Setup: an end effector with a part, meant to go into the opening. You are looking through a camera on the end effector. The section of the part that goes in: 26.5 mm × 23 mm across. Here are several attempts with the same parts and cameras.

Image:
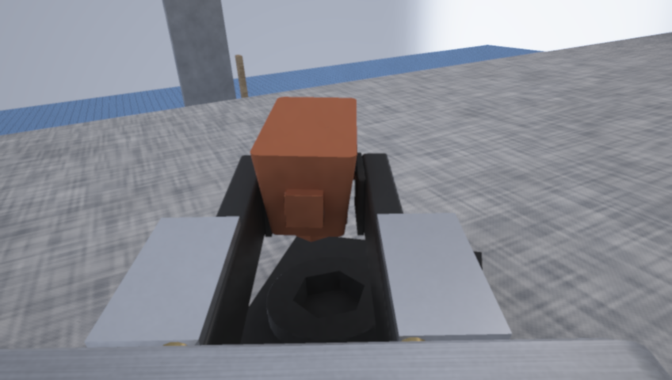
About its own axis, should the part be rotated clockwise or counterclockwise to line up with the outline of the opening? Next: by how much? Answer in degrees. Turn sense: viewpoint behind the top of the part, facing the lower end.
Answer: 14 deg clockwise
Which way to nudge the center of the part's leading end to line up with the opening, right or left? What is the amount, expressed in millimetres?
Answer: 4 mm right
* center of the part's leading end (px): (313, 224)
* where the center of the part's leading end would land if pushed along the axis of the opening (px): (319, 291)

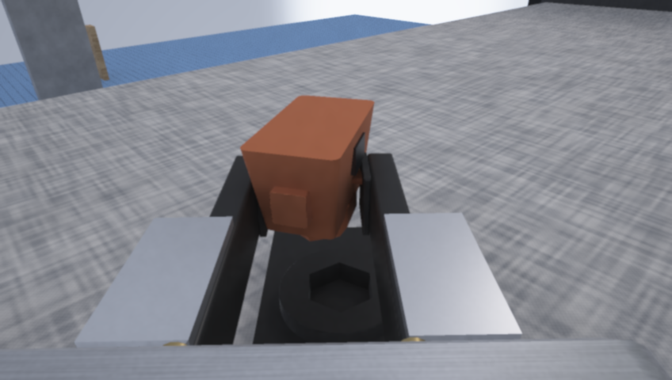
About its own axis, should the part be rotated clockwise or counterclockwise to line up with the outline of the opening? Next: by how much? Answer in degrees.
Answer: 16 deg counterclockwise
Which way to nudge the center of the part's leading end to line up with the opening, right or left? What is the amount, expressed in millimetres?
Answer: 7 mm right
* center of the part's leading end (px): (319, 224)
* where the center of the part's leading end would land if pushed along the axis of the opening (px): (321, 289)

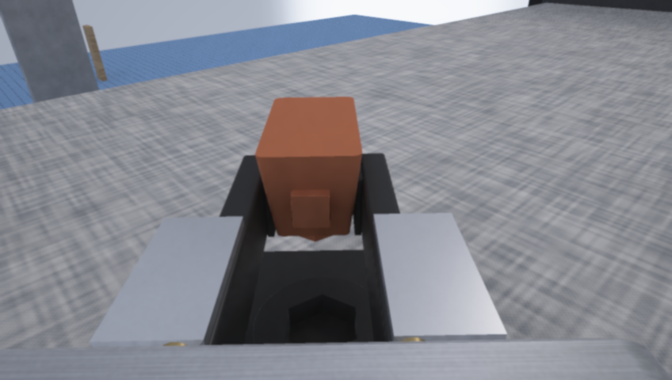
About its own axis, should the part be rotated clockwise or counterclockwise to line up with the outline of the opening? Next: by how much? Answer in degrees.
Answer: 0 deg
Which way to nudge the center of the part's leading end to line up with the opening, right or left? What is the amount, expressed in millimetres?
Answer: 0 mm
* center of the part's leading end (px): (316, 224)
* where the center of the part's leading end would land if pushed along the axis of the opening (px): (318, 287)

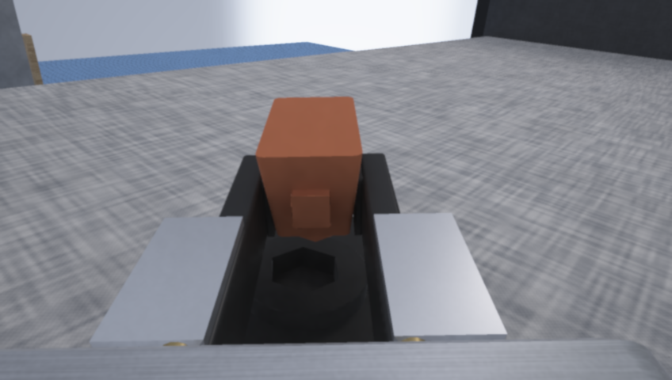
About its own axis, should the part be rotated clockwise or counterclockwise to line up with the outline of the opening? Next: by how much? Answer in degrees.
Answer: 5 deg counterclockwise
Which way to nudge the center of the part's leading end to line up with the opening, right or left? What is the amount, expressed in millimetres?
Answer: 3 mm left
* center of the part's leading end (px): (316, 224)
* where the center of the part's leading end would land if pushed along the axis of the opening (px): (314, 268)

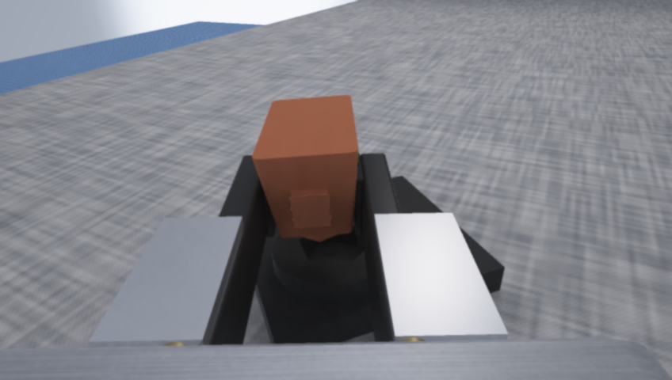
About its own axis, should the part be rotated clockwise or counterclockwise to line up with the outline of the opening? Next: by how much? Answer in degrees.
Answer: 20 deg counterclockwise
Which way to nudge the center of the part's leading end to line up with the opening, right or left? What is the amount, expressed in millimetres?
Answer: 5 mm right
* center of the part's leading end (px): (320, 224)
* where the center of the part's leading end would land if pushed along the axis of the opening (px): (322, 255)
